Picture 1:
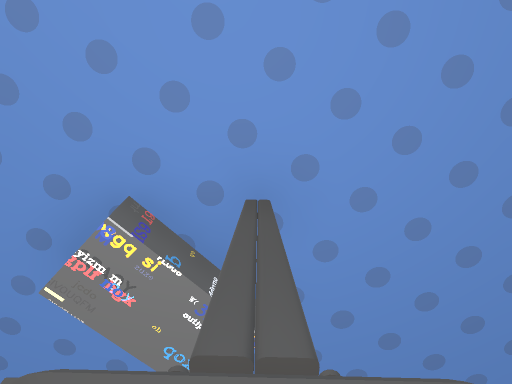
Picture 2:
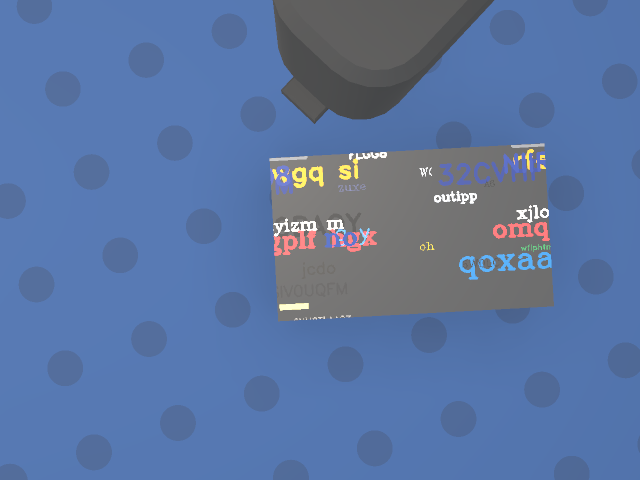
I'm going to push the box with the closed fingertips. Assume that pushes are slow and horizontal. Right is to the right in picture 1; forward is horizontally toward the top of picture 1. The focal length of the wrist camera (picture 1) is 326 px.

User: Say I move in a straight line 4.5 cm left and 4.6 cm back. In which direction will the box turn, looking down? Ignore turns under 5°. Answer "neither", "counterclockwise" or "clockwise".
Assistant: neither

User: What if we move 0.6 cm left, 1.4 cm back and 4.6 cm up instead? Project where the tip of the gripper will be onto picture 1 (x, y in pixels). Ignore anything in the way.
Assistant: (242, 283)

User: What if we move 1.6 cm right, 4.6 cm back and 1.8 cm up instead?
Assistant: (285, 297)

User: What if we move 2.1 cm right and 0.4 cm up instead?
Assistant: (296, 213)

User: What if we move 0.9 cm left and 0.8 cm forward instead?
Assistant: (240, 196)
